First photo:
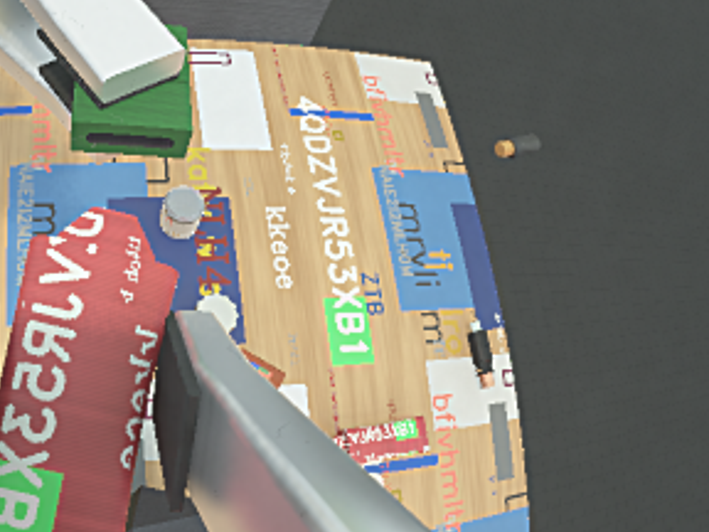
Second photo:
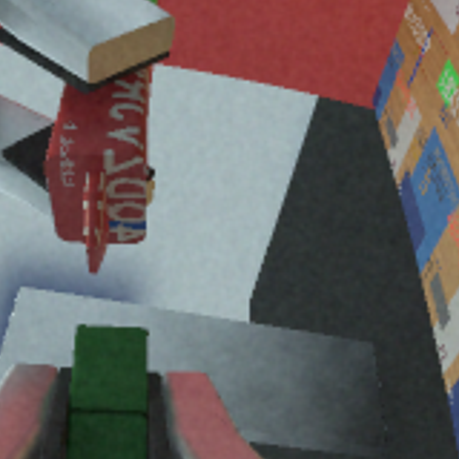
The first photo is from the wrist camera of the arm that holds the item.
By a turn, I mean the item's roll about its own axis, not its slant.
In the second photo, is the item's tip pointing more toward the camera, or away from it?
toward
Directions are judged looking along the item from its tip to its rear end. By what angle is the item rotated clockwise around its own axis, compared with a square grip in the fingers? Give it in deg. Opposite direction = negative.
-4
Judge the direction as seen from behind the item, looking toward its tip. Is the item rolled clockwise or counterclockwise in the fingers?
clockwise
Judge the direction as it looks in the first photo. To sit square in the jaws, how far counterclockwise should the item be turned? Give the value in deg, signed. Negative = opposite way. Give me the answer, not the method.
4
